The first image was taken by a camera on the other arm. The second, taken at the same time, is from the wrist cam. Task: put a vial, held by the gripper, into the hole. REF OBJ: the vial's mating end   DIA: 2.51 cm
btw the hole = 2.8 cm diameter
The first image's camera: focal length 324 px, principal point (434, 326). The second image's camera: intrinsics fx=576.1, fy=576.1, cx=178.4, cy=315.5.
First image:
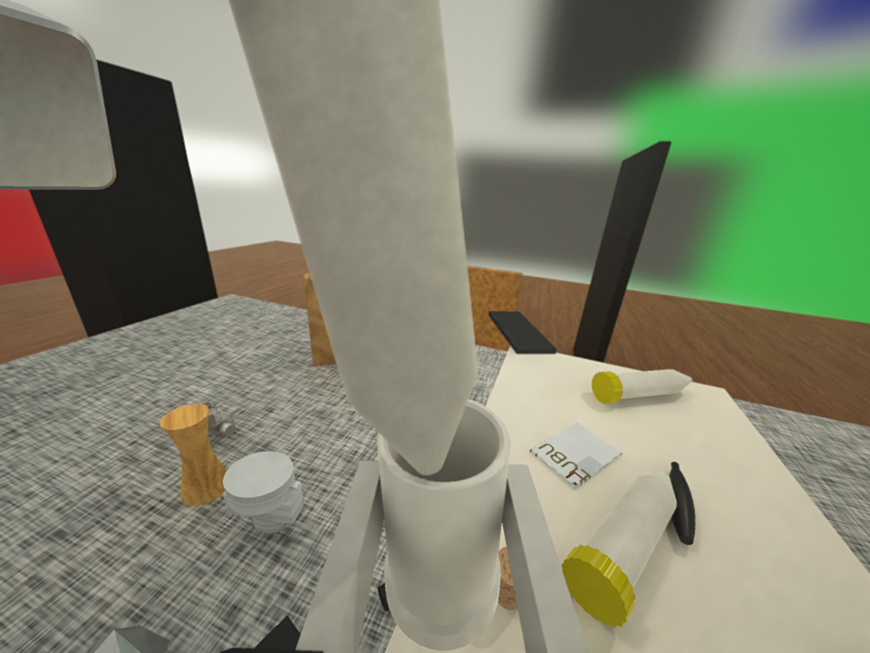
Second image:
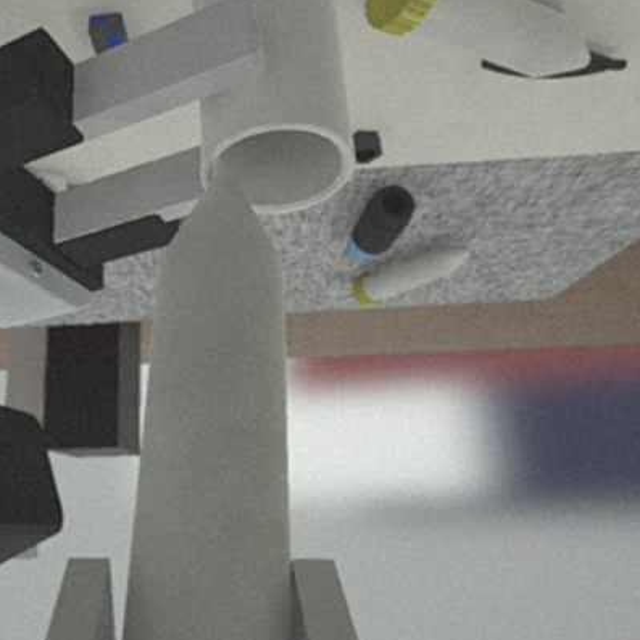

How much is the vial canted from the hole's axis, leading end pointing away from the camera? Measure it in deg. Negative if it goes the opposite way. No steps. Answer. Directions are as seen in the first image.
0
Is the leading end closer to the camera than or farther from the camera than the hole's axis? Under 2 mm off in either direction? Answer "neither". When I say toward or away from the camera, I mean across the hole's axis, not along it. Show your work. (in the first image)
The first image: leading end at (429, 463), hole at (443, 432)
The second image: leading end at (224, 184), hole at (276, 174)
Let g be the gap along the axis, d the offset away from the first image's camera, and s the offset to the right in the first image
s ≈ -3.4 mm
In the first image it looks -6.4 mm out along the axis: 0.75 g + 0.66 d + 0.02 s = -6.4
In the second image it looks -11.5 mm across the axis (right is positive): 0.96 d + 0.26 s = -11.5
Solving: g = 1.3 mm, d = -11.1 mm
=> closer
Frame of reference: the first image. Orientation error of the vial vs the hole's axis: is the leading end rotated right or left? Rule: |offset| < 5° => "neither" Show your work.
Leading end at (429, 463)
50 mm back along its center line: (382, 227)
If it were straight, that would be at (425, 223)
The difference has a component of 43.2 px left
At about 6.32 px/mm, that's 43.2 / 6.32 = 6.8 mm
Its rear end leans asin(6.8 / 50) = 8° that way, so its leading end points right
=> right
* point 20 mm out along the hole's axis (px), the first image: (444, 363)
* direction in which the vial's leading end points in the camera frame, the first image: [0.14, 0.91, 0.39]
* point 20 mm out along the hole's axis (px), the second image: (282, 257)
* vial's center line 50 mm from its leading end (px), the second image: (215, 400)
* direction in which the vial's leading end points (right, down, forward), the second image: [0.07, -0.88, 0.47]
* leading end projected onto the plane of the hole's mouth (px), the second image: (224, 179)
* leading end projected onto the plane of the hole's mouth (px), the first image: (429, 467)
